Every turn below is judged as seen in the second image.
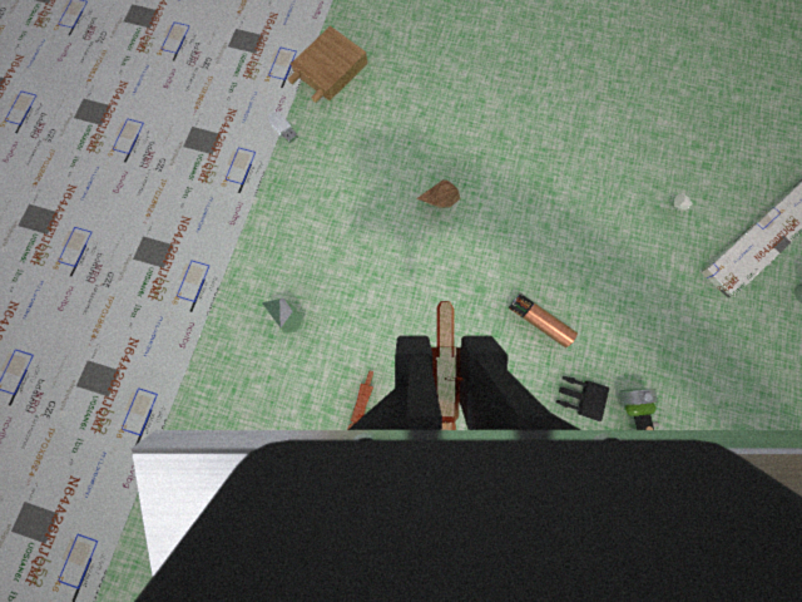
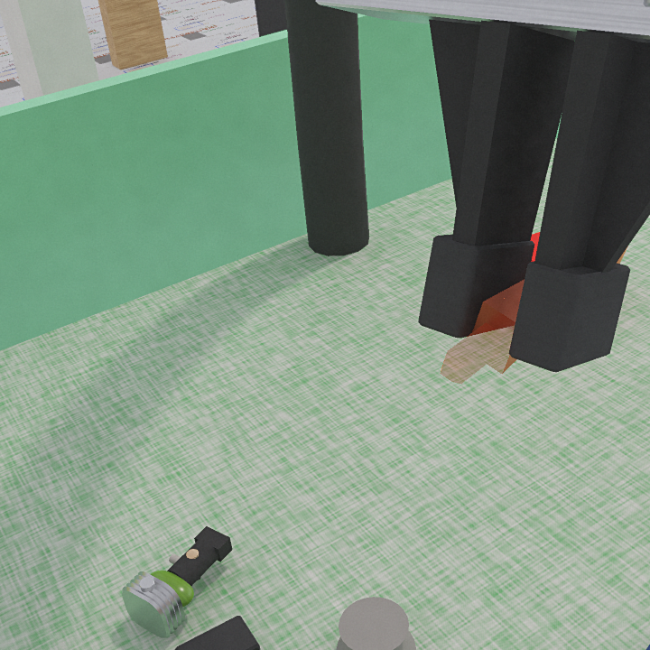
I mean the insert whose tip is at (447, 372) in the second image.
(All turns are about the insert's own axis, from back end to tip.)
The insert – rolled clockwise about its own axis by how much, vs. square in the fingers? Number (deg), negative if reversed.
17
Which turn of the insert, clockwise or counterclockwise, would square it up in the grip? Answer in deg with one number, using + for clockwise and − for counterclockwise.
-17
